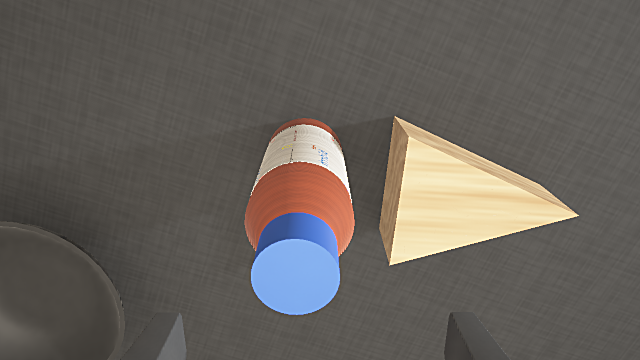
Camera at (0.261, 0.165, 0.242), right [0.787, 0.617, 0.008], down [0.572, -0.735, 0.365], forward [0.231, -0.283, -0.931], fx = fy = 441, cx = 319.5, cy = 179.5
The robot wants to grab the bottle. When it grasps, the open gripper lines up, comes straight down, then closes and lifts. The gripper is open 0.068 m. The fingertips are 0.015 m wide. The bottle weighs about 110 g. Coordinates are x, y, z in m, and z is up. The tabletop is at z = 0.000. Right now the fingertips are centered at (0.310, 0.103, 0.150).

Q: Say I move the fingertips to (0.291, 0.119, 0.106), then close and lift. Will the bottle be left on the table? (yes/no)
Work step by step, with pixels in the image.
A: Open fingertips: (198, 181) and (403, 181)
Their height above the table: 0.106 m
Way in: clear.
Between the pads: nothing. They close 0.004 m to the side of it.
Answer: yes
